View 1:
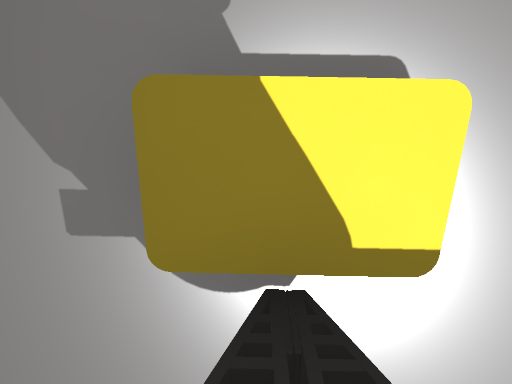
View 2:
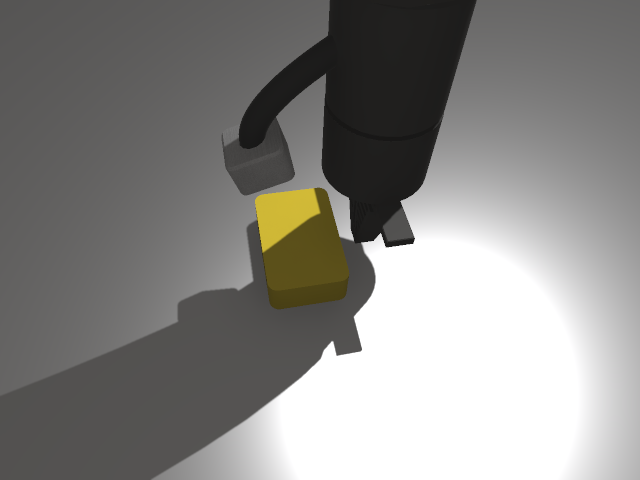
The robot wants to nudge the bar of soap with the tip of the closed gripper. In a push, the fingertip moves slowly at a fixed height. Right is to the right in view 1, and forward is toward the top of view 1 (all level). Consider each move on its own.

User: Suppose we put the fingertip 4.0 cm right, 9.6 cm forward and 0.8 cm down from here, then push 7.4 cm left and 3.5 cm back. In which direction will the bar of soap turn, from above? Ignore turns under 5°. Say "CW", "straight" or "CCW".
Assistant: CCW

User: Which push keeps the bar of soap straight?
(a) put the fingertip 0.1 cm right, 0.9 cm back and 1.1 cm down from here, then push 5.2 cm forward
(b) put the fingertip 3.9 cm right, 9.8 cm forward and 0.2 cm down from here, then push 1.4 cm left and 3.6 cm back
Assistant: (a)

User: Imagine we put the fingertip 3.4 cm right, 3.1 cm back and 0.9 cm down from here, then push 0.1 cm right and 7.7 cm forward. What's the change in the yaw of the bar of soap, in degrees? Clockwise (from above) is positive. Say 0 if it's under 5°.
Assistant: -30

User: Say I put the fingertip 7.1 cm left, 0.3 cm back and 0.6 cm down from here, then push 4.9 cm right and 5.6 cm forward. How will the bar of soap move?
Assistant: It slides, and turns clockwise by about 25° (seen from above).

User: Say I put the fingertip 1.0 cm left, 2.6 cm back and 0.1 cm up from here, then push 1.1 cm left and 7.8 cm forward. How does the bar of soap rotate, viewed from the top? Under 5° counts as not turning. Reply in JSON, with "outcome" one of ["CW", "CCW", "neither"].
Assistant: {"outcome": "CW"}

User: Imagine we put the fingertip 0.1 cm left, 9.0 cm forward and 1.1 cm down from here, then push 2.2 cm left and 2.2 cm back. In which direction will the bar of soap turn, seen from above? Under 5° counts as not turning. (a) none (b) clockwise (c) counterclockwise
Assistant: c
